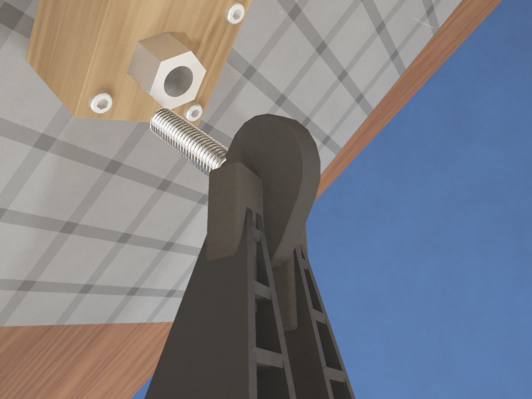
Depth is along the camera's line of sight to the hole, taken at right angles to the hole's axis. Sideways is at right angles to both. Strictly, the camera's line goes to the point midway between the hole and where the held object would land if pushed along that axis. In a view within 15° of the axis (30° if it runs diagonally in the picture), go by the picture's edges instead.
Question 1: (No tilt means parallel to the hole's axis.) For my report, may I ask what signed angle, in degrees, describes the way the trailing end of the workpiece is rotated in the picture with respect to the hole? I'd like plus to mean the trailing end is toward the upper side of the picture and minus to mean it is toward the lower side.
+5°
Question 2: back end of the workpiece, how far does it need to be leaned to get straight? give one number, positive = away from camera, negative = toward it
+11°
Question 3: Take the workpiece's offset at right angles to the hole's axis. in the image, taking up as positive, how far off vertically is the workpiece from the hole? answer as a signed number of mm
-10.6 mm
